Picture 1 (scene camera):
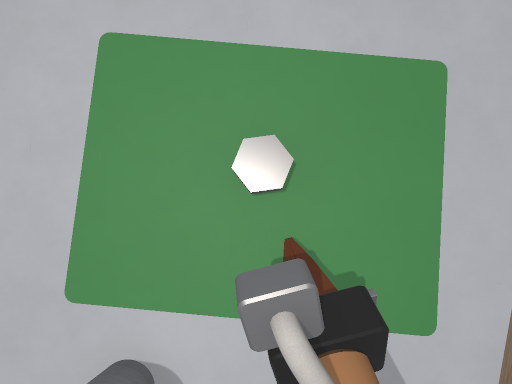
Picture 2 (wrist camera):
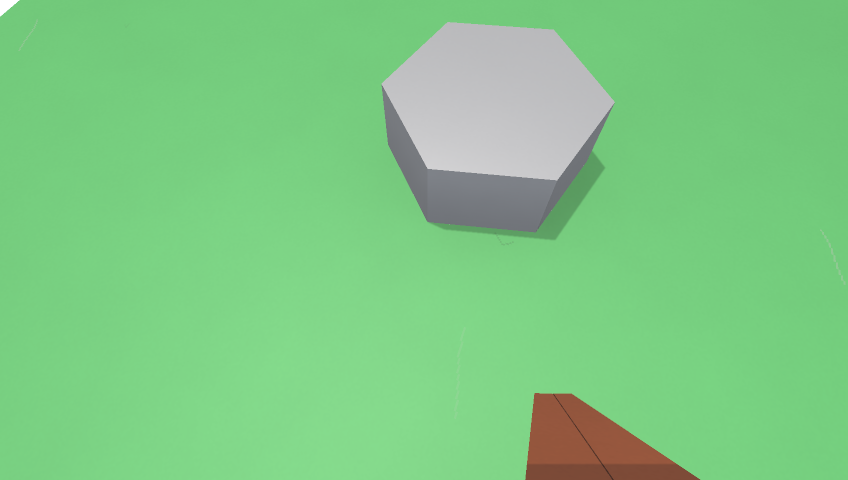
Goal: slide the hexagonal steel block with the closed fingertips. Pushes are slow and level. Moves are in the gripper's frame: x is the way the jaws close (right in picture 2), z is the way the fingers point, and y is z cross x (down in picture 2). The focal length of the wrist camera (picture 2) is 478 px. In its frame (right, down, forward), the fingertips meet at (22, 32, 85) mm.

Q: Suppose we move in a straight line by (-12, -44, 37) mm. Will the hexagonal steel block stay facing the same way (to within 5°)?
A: No.

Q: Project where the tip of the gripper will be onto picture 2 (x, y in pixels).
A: (469, 159)

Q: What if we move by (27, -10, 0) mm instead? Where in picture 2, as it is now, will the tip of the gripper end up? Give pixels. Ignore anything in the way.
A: (707, 369)
